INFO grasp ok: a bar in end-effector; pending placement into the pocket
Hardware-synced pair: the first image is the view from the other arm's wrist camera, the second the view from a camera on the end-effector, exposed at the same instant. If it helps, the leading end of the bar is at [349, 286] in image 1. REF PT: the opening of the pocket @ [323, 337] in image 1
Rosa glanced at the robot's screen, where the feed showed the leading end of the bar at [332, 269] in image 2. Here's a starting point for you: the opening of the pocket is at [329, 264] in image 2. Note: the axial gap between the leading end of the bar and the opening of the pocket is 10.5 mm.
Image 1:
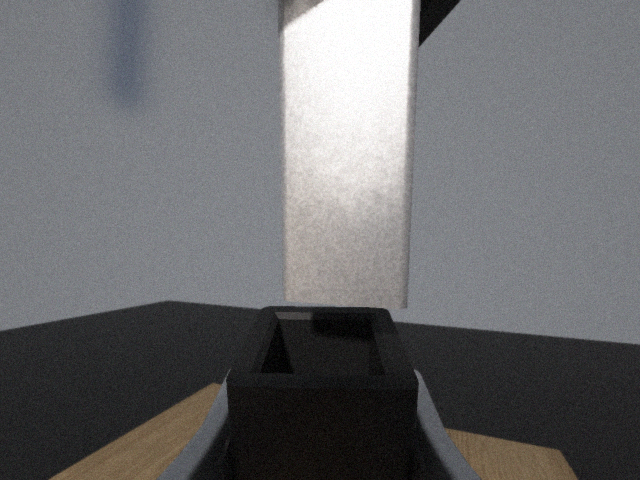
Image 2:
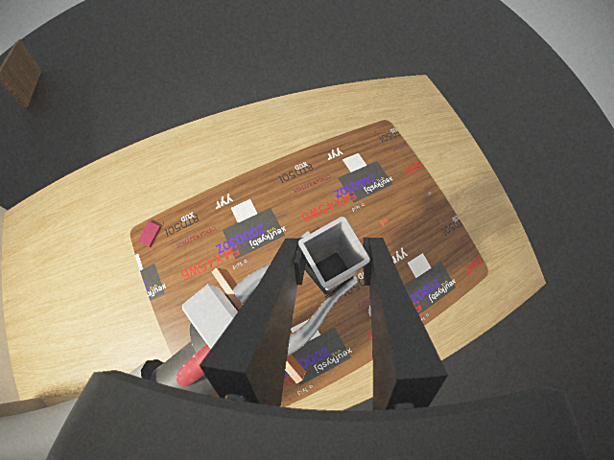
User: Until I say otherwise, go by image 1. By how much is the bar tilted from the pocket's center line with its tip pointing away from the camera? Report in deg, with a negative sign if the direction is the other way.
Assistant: -3
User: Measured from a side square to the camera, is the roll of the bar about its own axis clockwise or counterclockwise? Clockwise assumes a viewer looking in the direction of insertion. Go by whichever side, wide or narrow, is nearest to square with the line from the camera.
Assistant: Clockwise
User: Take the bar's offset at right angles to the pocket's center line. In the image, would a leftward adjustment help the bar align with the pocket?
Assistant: Yes
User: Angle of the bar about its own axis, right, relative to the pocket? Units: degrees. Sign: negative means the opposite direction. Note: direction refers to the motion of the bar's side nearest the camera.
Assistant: -10
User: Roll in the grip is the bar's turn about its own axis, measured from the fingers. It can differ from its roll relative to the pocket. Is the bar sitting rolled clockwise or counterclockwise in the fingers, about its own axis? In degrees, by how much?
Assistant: Counterclockwise, 30°
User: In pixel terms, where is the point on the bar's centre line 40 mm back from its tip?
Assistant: [352, 55]
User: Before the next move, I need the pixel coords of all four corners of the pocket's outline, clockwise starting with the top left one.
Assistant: [278, 314], [370, 315], [386, 371], [258, 368]
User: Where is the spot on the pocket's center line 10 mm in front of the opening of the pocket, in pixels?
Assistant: [323, 288]
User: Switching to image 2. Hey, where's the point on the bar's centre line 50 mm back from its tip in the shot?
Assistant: [333, 259]
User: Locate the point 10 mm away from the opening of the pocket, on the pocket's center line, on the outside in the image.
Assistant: [328, 263]
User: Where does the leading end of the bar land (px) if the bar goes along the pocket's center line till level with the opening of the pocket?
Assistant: [333, 270]
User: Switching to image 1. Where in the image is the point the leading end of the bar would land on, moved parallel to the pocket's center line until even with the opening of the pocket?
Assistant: [348, 338]
